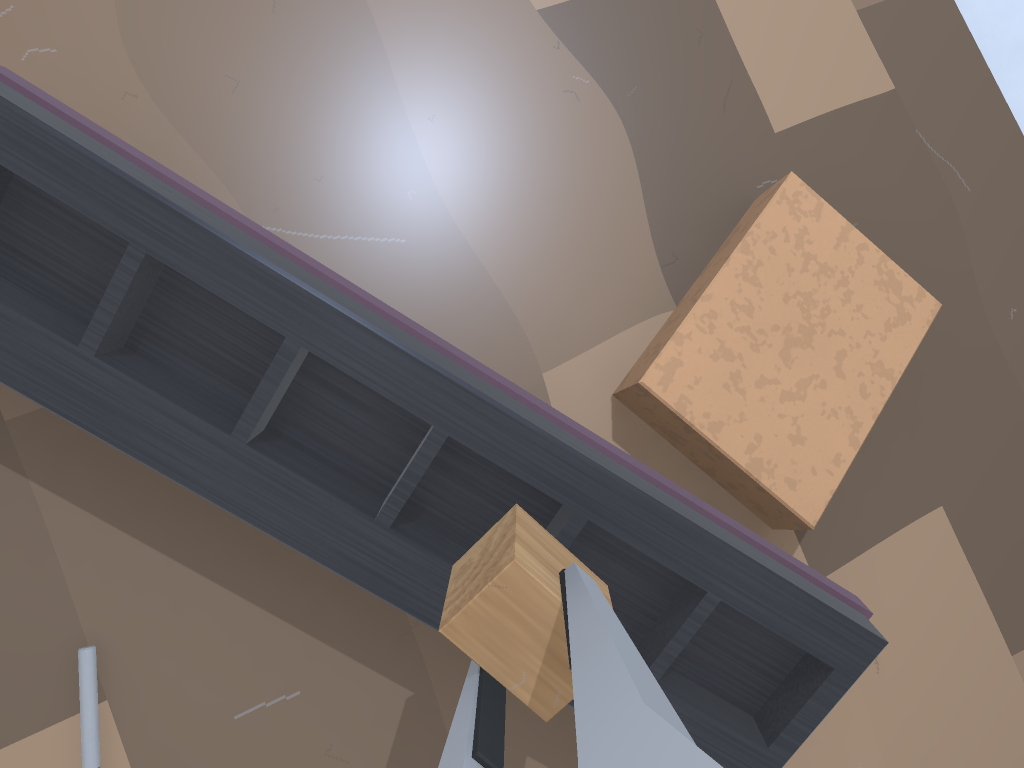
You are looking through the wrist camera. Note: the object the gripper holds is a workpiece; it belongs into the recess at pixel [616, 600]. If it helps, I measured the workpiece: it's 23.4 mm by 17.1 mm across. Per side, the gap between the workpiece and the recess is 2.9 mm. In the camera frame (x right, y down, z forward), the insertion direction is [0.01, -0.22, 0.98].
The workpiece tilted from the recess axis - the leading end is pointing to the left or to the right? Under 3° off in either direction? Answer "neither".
neither
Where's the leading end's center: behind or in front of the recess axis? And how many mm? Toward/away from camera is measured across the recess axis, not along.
in front, 14 mm
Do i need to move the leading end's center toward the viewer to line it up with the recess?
no
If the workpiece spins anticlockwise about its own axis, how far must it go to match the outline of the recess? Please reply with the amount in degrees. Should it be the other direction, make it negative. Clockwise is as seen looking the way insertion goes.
11.3
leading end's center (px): (530, 574)
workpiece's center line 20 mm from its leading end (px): (530, 637)
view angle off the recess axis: 30.9°
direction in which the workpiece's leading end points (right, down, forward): [0.02, -0.22, 0.98]
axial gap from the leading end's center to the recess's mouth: 11 mm
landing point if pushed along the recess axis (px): (529, 548)
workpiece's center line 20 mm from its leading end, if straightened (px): (531, 637)
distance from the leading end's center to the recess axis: 21 mm
